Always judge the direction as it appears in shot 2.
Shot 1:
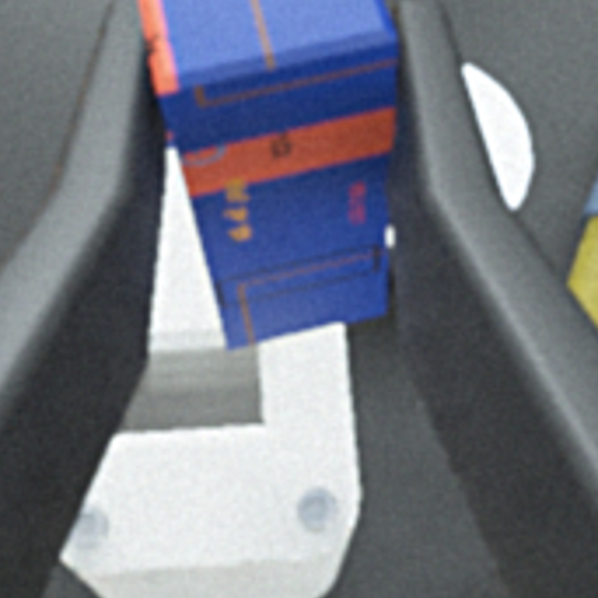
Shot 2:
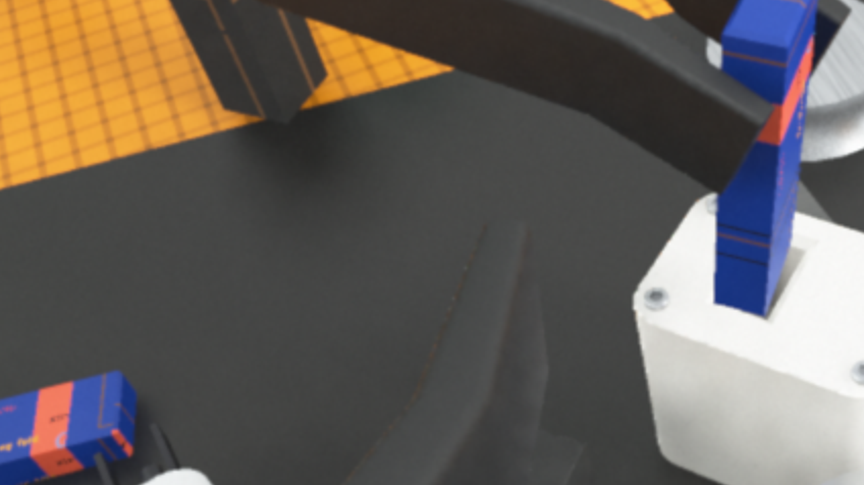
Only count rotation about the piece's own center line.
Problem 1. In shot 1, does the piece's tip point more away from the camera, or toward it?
away
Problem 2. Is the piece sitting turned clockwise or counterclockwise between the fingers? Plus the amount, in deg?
counterclockwise, 12.7°
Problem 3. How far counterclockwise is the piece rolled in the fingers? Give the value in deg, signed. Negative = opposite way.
12.7
